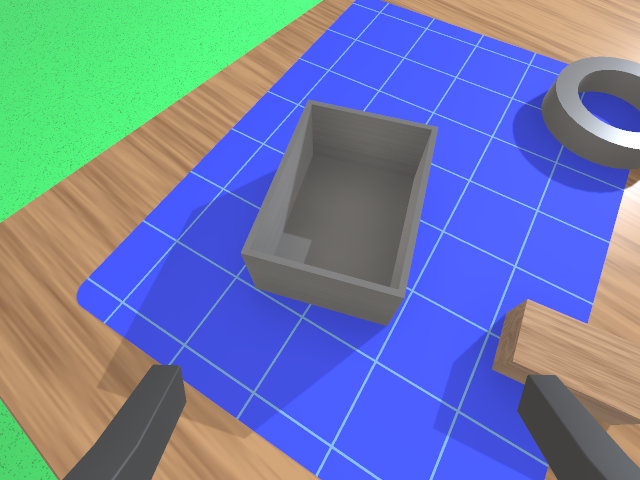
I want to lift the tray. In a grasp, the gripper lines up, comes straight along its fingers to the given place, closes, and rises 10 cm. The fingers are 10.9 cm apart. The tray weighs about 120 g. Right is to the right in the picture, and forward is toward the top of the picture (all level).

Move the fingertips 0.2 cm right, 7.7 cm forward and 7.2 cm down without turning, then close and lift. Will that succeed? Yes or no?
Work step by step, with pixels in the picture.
Open fingertips: [248, 260] and [433, 264]
Their height above the table: 5.0 cm
Way in: a finger hits the tray at [245, 254].
Answer: No
